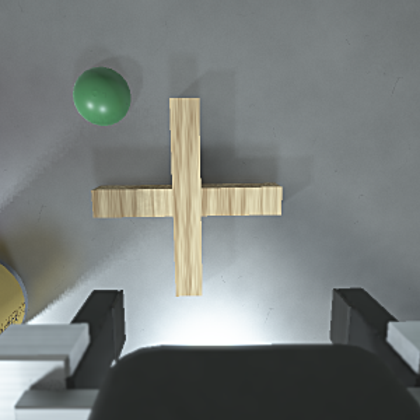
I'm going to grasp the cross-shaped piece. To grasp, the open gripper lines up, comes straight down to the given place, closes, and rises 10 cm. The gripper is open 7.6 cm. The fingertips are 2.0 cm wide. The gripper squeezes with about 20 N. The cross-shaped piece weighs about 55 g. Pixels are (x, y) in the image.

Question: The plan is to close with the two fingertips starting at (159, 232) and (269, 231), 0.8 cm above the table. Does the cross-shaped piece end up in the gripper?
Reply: Yes
